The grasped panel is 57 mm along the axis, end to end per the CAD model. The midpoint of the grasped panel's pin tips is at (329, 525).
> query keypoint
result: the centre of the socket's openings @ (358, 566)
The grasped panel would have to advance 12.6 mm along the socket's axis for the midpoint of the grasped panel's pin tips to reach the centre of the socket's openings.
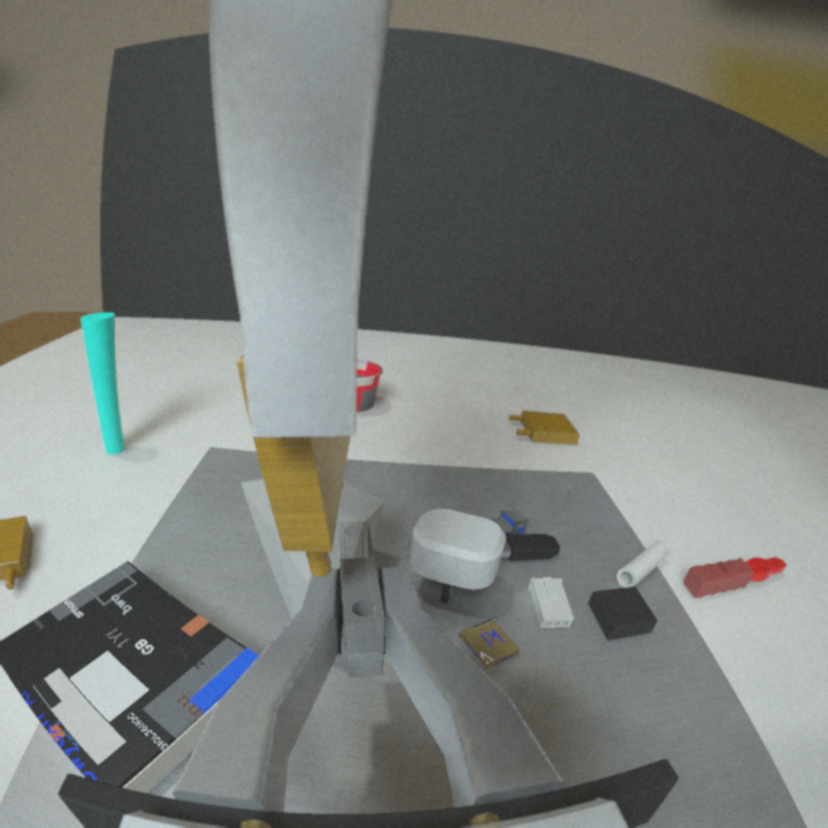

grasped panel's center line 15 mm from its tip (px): (320, 480)
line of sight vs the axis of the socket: 48 degrees
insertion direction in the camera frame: [-0.06, 0.93, 0.37]
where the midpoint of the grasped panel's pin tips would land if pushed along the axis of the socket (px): (330, 560)

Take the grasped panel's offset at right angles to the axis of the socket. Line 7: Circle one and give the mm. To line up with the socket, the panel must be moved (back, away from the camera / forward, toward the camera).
Forward, toward the camera, 2.7 mm

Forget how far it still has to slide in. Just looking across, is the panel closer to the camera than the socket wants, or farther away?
farther away

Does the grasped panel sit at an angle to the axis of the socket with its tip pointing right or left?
right

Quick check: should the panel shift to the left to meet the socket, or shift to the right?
It should shift to the right.

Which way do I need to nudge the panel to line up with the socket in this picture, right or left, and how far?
Right, 7.6 mm

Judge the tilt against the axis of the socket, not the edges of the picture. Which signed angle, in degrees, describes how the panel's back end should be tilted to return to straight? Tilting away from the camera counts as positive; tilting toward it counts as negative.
+5°

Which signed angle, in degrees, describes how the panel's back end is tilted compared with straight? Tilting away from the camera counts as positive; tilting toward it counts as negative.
-5°

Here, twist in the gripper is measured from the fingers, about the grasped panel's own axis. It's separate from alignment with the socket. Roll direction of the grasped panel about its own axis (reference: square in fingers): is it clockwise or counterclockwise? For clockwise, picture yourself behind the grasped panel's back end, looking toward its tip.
clockwise

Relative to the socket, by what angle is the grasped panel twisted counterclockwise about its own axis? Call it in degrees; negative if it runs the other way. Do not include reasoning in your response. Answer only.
-9

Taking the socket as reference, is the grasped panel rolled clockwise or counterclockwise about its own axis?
clockwise
